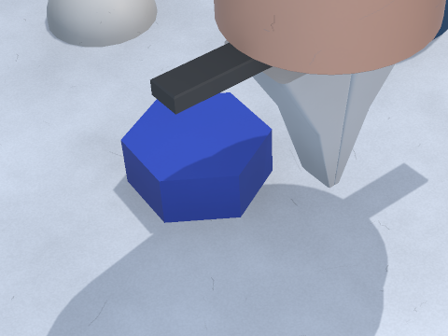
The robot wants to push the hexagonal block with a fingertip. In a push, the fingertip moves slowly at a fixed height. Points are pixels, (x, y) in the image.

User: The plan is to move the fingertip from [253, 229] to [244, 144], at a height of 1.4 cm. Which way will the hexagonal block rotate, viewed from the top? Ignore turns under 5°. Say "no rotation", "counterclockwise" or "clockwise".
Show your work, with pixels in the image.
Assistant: In the image, it goes mostly up.
The center of mass is at [198, 155]. Projected to the push's height, it's at [197, 147].
The push's line passes right of the center of mass.
Pushing up, right of the center of mass, turns it counterclockwise.
Answer: counterclockwise
